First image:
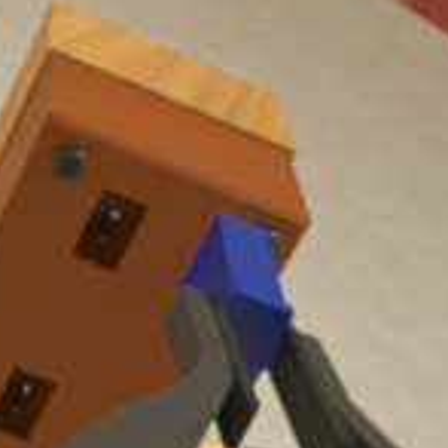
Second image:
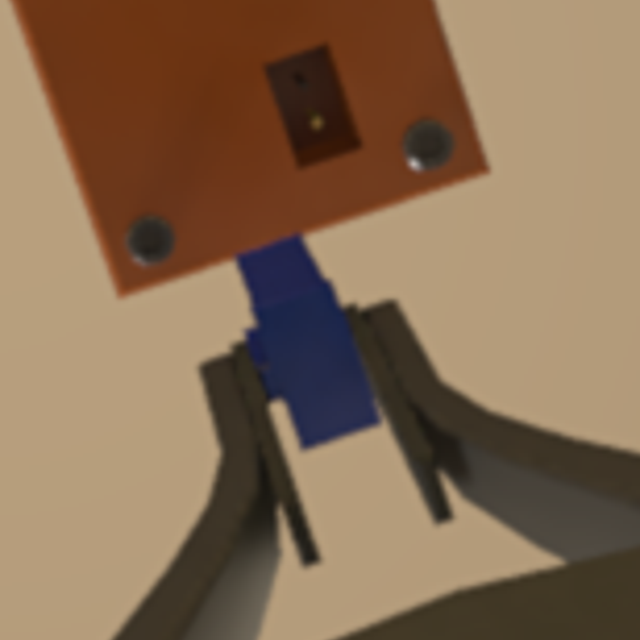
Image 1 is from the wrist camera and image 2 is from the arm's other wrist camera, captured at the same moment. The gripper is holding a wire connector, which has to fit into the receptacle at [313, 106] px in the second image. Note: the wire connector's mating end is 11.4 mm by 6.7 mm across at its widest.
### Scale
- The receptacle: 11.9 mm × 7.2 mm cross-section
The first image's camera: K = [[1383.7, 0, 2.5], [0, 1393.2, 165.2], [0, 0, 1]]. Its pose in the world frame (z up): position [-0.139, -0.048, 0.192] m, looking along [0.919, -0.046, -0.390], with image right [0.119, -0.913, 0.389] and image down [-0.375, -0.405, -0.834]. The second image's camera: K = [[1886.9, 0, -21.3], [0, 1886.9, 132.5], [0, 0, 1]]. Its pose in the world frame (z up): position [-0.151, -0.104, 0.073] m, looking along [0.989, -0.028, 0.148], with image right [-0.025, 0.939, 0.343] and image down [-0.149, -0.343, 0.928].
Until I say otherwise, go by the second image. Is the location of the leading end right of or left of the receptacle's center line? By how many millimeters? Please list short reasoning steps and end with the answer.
Leading end at (286, 298), receptacle at (313, 106)
Gap along the axis ≈ 21.7 mm
Pushed straight in, it lands at (262, 245)
Its miss has a component of 46.6 px left
Scale that way ≈ 9.52 px/mm
Offset = 46.6 / 9.52 = 4.9 mm
Final answer: left, 4.9 mm
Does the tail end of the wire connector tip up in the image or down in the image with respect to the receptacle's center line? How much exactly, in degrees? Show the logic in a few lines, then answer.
Leading end at (286, 298)
20 mm back along its center line: (313, 359)
If it were straight, that would be at (313, 359)
The difference has a component of 0.0 px up in the image
At about 11.39 px/mm, that's 0.0 / 11.39 = 0.0 mm
Its tail end leans asin(0.0 / 20) = 0° that way
Final answer: 0°
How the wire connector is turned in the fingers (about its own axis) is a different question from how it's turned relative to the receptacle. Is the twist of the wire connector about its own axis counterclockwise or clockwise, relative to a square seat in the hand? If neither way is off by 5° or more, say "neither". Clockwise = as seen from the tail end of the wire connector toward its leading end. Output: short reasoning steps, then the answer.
Across its leading end, its midline runs from (252, 310) to (319, 286)
Square in the fingers, that would run from (252, 309) to (320, 287)
So it's rolled about 1° counterclockwise
Final answer: neither
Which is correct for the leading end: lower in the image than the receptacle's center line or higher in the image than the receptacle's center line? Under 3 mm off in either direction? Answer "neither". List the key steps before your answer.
Leading end at (286, 298), receptacle at (313, 106)
Gap along the axis ≈ 21.7 mm
Pushed straight in, it lands at (262, 245)
Its miss has a component of 138.9 px down in the image
Scale that way ≈ 9.28 px/mm
Offset = 138.9 / 9.28 = 15.0 mm
Final answer: lower
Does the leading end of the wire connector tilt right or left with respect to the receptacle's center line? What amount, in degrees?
0°
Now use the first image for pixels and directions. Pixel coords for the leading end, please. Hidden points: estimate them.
(222, 256)
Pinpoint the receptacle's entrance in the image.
(109, 231)
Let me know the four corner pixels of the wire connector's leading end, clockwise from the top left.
(217, 210), (265, 229), (226, 301), (179, 282)
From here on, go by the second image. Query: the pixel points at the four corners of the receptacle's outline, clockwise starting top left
(262, 65), (328, 42), (364, 148), (298, 170)
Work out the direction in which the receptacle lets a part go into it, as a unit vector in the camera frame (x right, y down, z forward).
[0.04, -0.17, 0.98]
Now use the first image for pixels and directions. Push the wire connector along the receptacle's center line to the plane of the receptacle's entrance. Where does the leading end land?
(207, 185)
